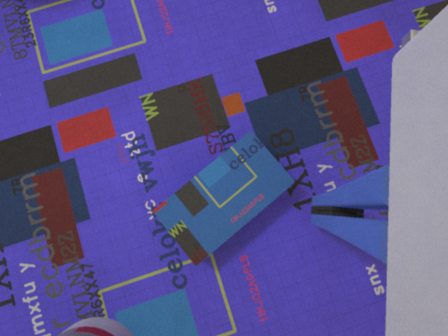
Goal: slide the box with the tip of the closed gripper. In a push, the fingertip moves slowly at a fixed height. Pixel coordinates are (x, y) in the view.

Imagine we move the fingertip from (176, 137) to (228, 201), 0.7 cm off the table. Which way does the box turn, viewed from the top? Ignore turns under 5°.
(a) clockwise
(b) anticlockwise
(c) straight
c
